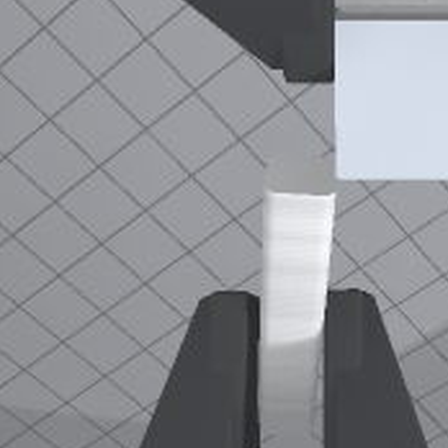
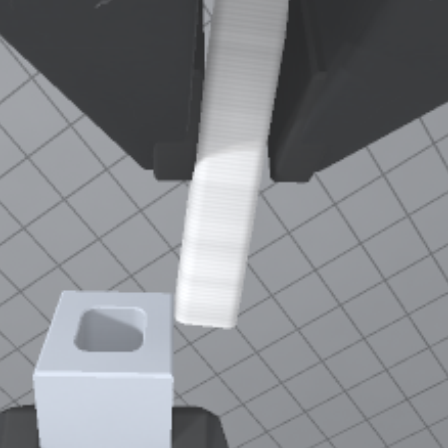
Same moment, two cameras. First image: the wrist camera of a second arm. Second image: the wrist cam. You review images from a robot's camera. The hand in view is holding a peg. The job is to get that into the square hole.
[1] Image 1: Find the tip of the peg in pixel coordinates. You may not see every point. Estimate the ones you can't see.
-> (301, 173)
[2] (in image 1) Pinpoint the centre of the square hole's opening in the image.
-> (411, 148)
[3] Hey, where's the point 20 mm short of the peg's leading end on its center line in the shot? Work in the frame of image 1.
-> (293, 298)
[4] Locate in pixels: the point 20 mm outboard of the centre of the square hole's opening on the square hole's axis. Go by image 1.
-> (406, 293)
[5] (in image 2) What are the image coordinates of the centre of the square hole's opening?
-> (111, 327)
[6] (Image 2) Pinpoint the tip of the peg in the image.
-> (204, 310)
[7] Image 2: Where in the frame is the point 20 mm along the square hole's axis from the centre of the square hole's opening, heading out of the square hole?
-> (108, 199)
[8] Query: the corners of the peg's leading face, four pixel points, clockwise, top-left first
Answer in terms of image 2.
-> (174, 292), (230, 298), (237, 329), (174, 322)
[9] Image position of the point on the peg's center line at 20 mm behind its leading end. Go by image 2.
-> (225, 171)
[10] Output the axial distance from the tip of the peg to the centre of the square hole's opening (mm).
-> 3
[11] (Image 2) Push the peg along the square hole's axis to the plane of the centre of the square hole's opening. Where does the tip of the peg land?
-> (203, 328)
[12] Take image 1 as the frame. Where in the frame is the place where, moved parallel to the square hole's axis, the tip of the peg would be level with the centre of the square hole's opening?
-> (300, 148)
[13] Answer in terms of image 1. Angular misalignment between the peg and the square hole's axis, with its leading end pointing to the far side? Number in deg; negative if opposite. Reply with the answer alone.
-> -8
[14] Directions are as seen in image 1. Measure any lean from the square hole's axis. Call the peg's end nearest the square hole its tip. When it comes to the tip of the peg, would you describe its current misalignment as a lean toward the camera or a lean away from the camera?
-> Toward
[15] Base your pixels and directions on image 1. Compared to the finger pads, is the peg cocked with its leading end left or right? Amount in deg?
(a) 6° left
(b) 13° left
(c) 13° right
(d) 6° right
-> d
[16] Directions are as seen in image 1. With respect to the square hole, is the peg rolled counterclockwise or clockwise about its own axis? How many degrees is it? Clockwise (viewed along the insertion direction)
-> 1° clockwise
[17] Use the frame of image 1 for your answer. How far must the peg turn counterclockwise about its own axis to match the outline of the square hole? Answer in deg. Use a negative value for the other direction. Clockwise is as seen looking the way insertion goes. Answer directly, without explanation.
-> 1
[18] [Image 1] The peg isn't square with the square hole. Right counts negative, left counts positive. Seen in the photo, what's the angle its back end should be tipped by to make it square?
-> -5°
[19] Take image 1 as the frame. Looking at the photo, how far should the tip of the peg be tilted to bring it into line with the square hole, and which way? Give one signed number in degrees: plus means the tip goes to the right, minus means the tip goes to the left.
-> -5°
